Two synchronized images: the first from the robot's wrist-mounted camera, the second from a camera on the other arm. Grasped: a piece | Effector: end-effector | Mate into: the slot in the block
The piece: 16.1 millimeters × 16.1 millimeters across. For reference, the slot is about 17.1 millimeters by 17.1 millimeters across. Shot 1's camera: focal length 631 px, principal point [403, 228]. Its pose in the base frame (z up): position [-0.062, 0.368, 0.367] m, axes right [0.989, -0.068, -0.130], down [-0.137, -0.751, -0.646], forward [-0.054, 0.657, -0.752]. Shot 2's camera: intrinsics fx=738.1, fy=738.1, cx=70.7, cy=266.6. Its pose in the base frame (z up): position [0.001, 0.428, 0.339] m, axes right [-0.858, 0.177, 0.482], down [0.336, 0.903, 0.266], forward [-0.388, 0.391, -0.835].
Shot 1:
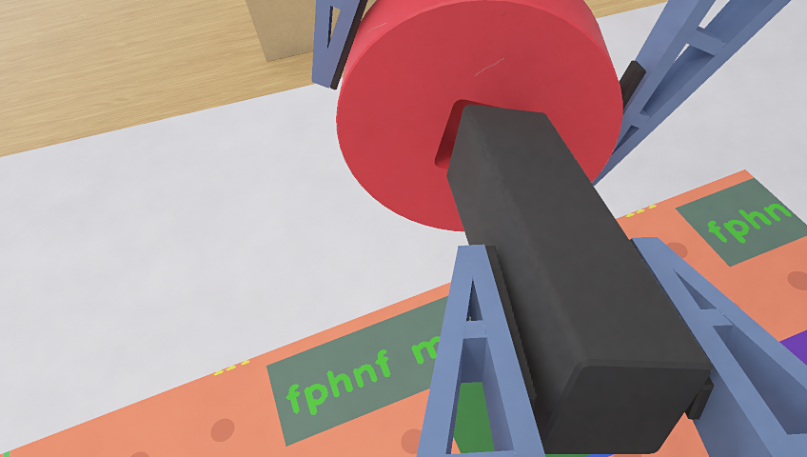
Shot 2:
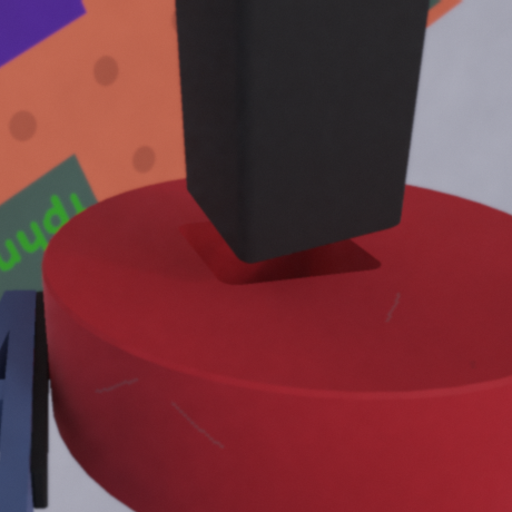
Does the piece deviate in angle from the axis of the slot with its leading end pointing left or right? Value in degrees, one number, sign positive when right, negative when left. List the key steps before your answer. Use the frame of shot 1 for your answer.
Leading end at [495, 146]
50 mm back along its center line: [589, 344]
If it were straight, that would be at [517, 380]
The difference has a component of 73.9 px right
At about 8.0 px/mm, that's 73.9 / 8.0 = 9.2 mm
Its back end leans asin(9.2 / 50) = 11° that way, so its leading end points left
Answer: -11
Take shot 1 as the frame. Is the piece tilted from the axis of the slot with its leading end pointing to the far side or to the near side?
Far side
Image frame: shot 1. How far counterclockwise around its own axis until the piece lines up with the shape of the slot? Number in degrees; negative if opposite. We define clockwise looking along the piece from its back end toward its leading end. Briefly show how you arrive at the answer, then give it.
Across its leading end, its midline runs from [456, 142] to [533, 150]
Matched to the slot, that would run from [456, 140] to [532, 151]
So it's rolled about 3° counterclockwise
Answer: -3
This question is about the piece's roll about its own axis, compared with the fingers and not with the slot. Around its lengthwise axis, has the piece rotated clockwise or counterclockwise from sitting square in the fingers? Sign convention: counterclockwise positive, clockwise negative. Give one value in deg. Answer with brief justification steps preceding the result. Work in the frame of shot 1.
Across its leading end, its midline runs from [456, 142] to [533, 150]
Square in the fingers, that would run from [455, 149] to [534, 143]
So it's rolled about 11° clockwise
Answer: -11
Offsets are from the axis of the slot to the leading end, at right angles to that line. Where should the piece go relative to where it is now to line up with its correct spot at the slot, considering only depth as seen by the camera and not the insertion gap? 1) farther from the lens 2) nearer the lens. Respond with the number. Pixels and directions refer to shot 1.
1
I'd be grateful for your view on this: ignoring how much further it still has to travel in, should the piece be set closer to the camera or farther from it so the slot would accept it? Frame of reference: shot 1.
farther
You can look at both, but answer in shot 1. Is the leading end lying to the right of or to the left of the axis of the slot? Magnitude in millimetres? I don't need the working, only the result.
1.8 mm right
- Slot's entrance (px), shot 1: [485, 142]
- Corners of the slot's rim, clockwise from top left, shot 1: [455, 97], [542, 116], [511, 182], [432, 166]
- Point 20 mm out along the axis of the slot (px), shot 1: [490, 212]
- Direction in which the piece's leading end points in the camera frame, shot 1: [-0.12, -0.59, 0.80]
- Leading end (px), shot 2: [286, 206]
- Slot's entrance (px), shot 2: [272, 244]
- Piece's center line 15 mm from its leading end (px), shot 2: [289, 64]
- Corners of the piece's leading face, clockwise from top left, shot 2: [189, 189], [319, 158], [398, 226], [245, 265]
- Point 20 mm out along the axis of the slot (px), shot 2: [285, 55]
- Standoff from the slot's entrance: 5.7 mm
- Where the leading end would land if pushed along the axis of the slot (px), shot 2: [282, 258]
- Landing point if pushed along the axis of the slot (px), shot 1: [493, 128]
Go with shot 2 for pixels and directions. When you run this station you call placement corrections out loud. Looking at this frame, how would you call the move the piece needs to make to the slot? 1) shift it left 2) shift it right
1
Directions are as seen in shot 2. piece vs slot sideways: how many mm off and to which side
1.1 mm, right
